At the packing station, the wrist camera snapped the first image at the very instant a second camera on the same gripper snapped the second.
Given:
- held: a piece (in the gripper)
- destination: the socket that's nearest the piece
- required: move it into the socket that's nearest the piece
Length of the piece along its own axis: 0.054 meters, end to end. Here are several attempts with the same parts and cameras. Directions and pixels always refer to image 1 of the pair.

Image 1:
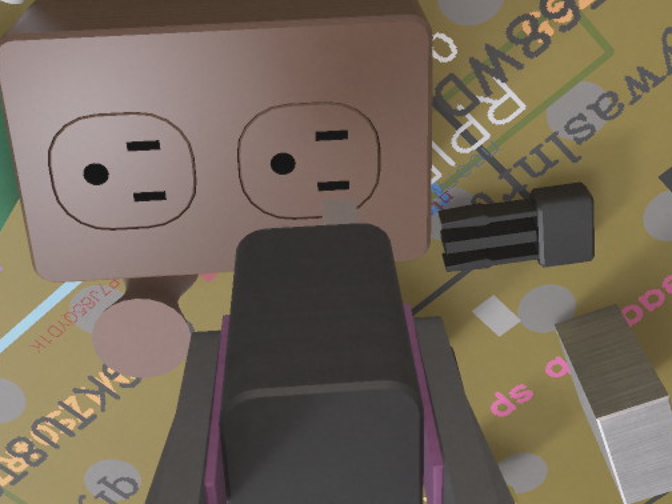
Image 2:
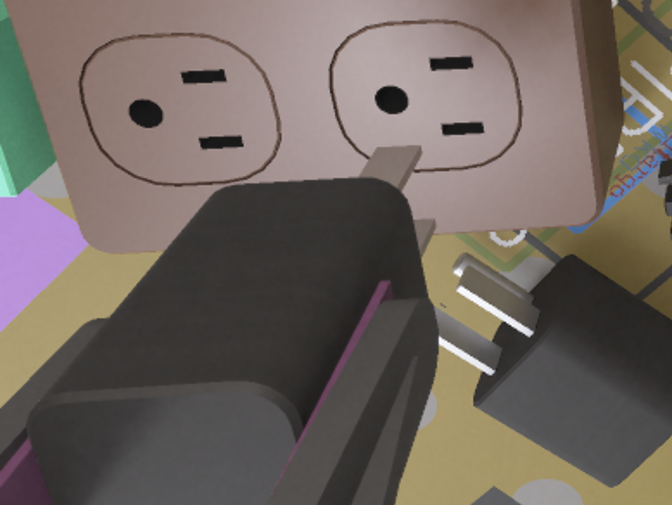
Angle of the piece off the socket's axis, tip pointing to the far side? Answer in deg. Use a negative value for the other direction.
0
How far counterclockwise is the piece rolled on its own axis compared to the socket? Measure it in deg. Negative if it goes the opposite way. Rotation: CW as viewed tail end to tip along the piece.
0

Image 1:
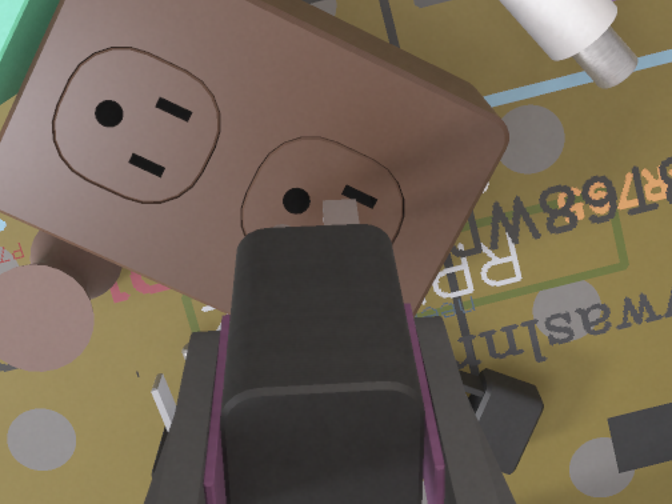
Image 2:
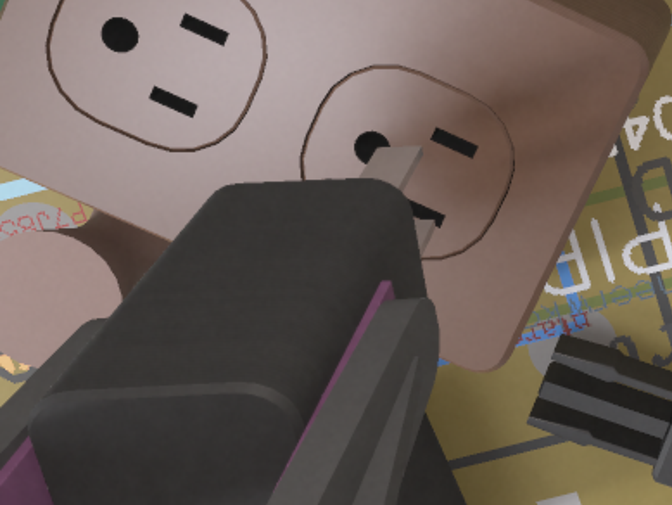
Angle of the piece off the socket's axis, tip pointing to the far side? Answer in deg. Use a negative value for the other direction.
-11
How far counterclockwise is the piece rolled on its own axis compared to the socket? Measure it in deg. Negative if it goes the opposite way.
28

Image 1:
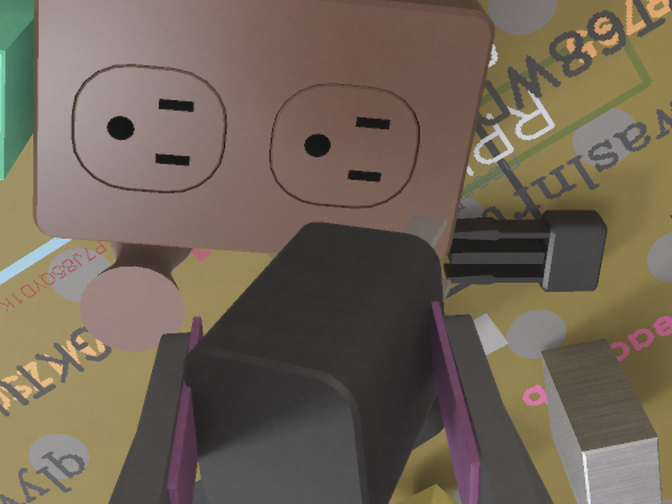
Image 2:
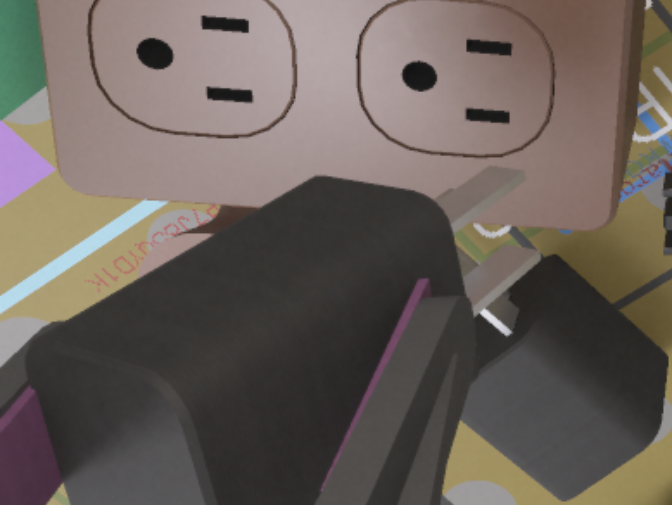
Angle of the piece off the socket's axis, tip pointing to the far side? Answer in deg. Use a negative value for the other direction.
8
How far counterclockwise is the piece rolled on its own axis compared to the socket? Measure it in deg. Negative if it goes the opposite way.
14

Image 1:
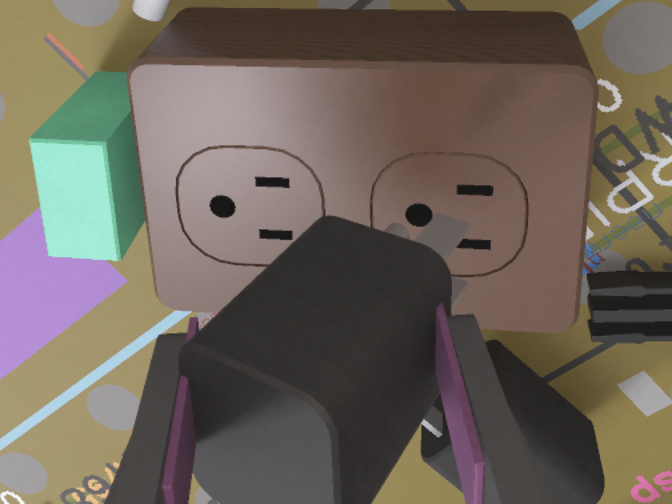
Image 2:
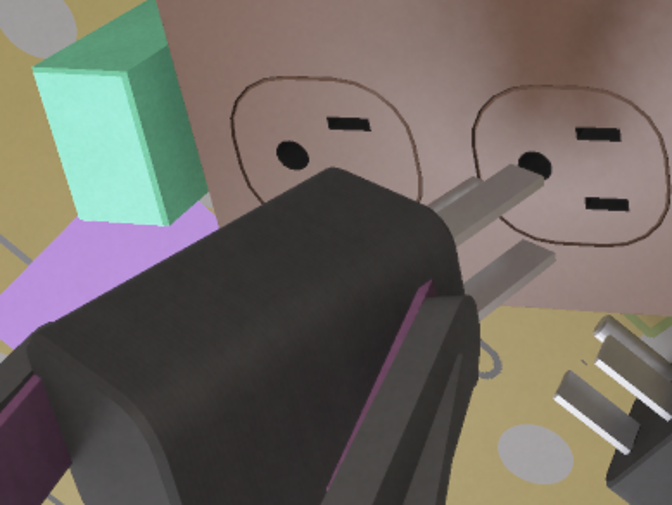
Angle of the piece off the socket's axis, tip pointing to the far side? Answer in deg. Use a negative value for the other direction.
0
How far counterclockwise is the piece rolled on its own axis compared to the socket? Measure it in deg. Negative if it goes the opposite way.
0

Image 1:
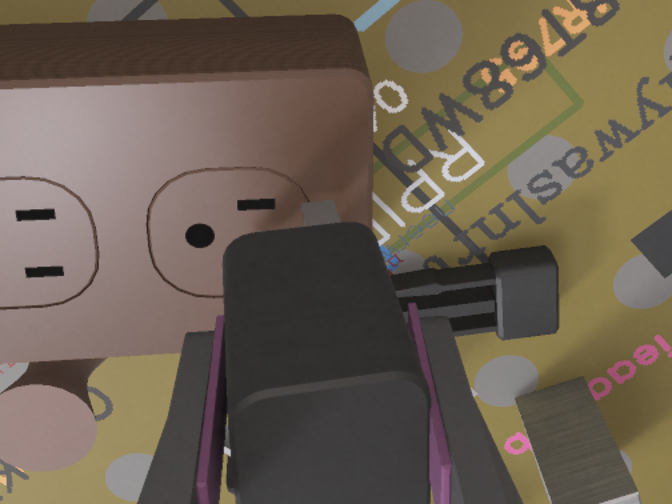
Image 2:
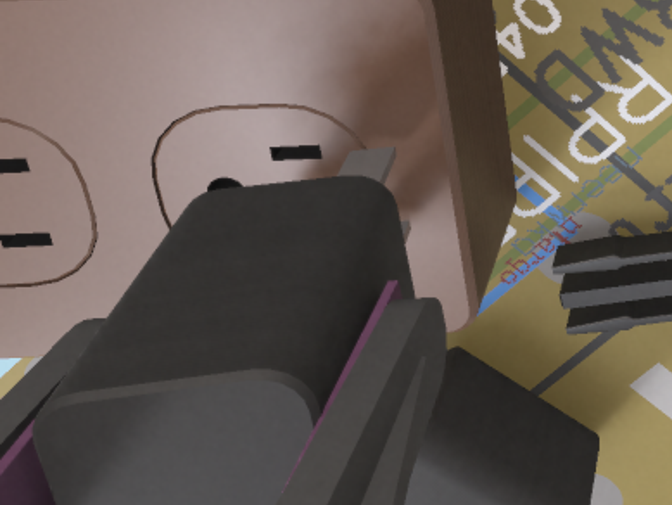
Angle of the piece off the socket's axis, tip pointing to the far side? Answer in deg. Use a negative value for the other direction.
1
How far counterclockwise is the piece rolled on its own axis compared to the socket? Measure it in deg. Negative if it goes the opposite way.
1
